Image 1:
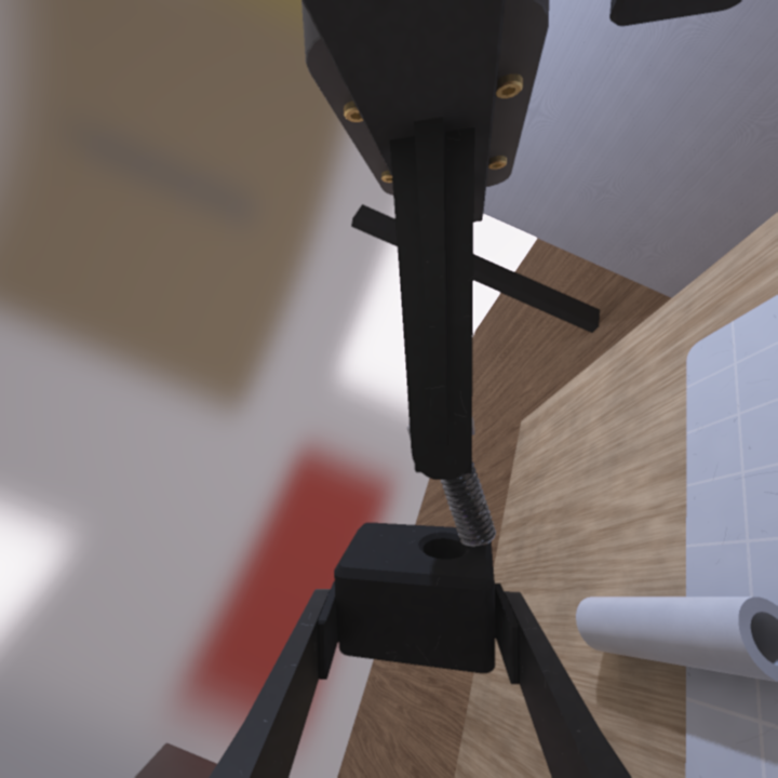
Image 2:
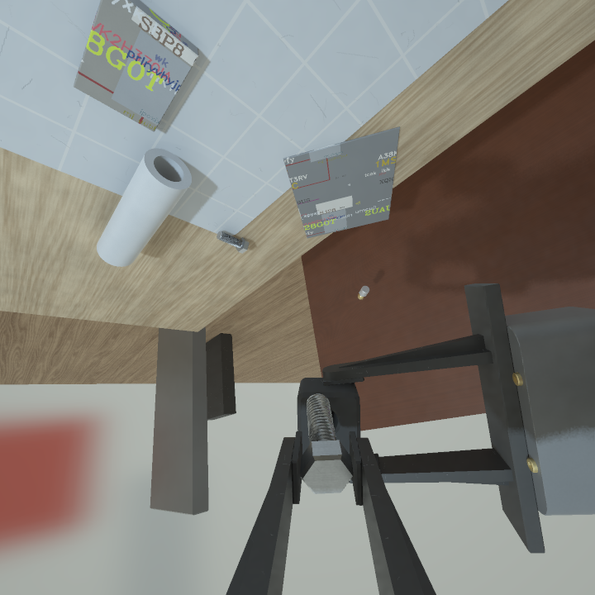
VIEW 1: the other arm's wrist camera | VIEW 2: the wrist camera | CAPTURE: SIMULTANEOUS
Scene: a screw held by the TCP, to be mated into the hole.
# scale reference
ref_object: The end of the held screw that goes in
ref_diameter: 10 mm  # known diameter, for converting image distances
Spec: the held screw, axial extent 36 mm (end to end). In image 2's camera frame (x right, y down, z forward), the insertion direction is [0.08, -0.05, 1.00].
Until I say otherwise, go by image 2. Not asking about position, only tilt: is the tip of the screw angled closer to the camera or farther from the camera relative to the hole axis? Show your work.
Tip at (317, 402)
30 mm back along its center line: (325, 460)
If it were straight, that would be at (316, 438)
The difference has a component of 23.8 px farther from the camera
At about 2.94 px/mm, that's 23.8 / 2.94 = 8.1 mm
Its rear end leans asin(8.1 / 30) = 16° that way, so its tip points closer to the camera
Final answer: closer

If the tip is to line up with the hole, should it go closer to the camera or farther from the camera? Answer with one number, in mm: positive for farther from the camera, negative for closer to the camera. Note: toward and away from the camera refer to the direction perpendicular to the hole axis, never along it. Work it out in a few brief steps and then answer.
Image 2: tip at (317, 402), hole at (324, 422)
Image 1: tip at (478, 536), hole at (444, 544)
Let g be the gap along the axis, d the offset away from image 2's camera, and s the offset to the right in image 2
s ≈ -3.1 mm
In image 2 it looks -7.6 mm out along the axis: 0.42 g + 0.91 d + 0.02 s = -7.6
In image 1 it looks 2.3 mm out along the axis: 0.87 g + 0.05 d - 0.48 s = 2.3
Solving: g = 1.4 mm, d = -9.0 mm
Final answer: 9.0

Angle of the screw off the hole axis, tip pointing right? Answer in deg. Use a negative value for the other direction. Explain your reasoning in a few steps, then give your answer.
Tip at (317, 402)
30 mm back along its center line: (325, 460)
If it were straight, that would be at (316, 438)
The difference has a component of 8.7 px right
At about 3.02 px/mm, that's 8.7 / 3.02 = 2.9 mm
Its rear end leans asin(2.9 / 30) = 6° that way, so its tip points left
Final answer: -6
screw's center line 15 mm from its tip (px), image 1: (461, 486)
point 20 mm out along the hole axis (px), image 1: (442, 472)
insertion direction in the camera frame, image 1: [0.04, 0.99, 0.13]
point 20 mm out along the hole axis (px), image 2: (325, 446)
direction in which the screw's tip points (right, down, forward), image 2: [-0.03, -0.31, 0.95]
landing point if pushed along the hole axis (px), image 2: (317, 401)
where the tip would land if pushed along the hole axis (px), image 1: (478, 541)
